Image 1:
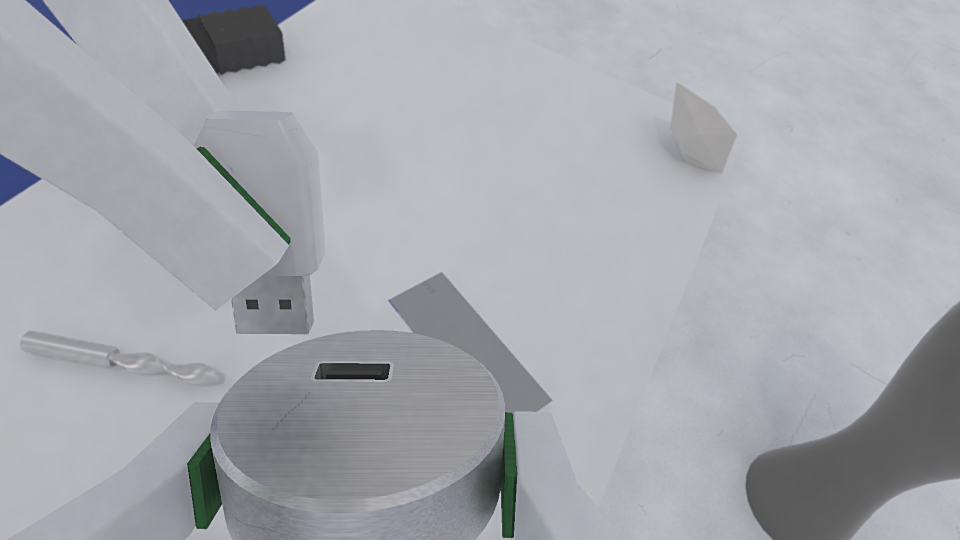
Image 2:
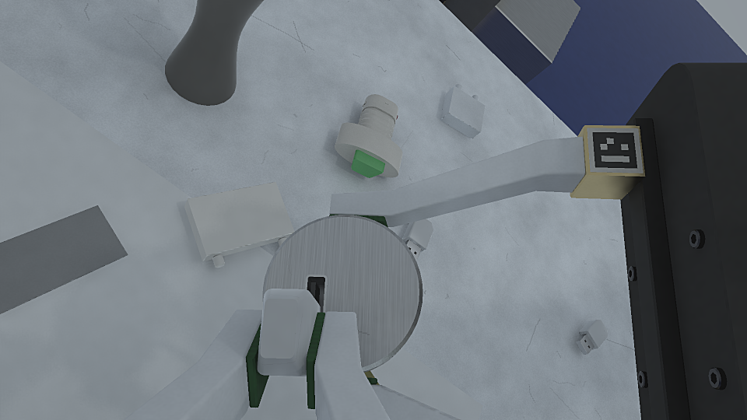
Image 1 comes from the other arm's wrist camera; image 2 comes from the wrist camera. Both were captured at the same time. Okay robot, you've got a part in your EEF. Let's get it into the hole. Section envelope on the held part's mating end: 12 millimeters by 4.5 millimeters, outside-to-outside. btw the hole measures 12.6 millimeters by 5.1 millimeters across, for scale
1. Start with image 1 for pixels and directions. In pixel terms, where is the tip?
[276, 328]
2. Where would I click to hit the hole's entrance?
[353, 371]
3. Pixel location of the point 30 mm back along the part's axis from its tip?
[255, 153]
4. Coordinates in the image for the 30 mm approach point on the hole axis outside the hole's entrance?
[342, 207]
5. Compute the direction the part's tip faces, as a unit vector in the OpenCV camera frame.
[-0.03, 0.91, 0.41]
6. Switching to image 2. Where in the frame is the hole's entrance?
[315, 298]
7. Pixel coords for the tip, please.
[304, 341]
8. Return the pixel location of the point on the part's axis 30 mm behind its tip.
[284, 330]
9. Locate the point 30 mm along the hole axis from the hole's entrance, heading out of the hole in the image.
[299, 277]
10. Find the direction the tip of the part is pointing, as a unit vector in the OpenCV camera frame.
[0.00, 0.33, 0.94]
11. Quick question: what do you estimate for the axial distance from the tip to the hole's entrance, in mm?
8.0 mm
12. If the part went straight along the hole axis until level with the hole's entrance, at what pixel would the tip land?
[308, 344]
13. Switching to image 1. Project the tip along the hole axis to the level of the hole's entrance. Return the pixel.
[280, 368]
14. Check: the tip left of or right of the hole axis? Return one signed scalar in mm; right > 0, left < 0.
-12.1
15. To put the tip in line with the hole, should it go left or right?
right
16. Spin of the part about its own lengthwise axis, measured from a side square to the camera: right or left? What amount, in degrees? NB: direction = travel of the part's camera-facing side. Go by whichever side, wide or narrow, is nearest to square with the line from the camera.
left, 17°
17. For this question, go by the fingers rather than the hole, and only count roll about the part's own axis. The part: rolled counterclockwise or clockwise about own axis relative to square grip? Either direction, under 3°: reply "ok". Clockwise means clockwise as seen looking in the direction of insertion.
ok
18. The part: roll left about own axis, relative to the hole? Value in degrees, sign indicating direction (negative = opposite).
0
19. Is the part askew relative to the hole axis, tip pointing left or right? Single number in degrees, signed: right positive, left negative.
0
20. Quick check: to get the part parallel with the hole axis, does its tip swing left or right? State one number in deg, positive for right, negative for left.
0
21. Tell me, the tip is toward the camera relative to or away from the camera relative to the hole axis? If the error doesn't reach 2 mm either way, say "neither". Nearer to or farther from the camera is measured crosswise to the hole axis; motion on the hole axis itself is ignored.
away
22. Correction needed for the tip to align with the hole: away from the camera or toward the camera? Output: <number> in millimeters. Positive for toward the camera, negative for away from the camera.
4.0
